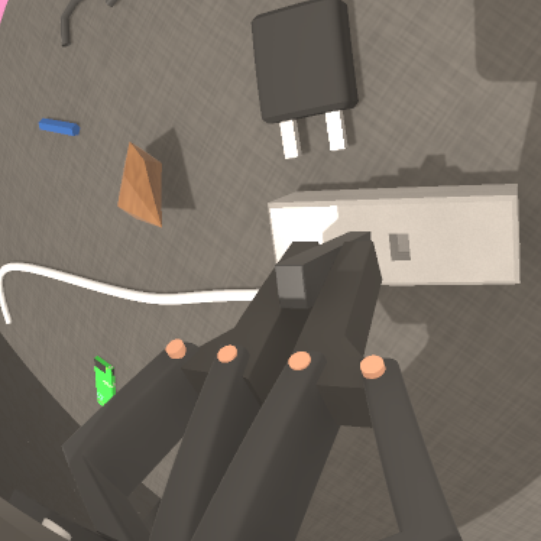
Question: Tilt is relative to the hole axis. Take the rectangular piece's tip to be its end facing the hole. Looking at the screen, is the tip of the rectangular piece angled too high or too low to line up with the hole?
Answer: Too low
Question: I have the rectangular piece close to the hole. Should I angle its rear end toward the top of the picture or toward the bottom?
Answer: Bottom
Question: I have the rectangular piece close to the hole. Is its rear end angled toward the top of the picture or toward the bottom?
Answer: Top
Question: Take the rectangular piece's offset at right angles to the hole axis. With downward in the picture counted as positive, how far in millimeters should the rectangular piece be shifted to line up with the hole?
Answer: +8.1 mm
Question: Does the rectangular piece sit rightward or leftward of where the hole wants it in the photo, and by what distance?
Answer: Leftward, 5.1 mm
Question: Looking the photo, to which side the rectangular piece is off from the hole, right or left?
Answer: Left
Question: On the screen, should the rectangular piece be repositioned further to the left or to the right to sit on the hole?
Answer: It should be repositioned further to the right.
